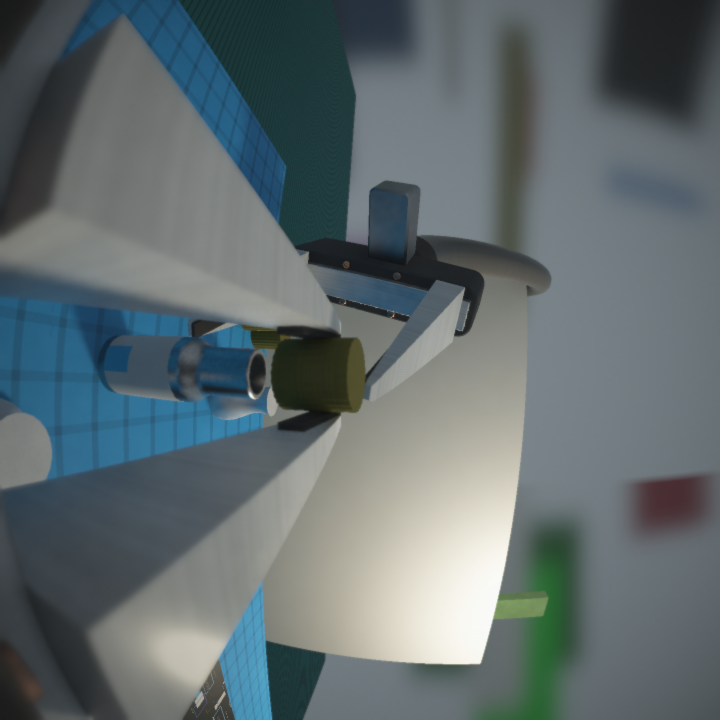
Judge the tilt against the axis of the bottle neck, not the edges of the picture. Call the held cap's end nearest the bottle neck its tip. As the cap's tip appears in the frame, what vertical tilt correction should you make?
Tip tilted up

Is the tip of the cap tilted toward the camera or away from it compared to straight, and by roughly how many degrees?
Away from the camera, 6°
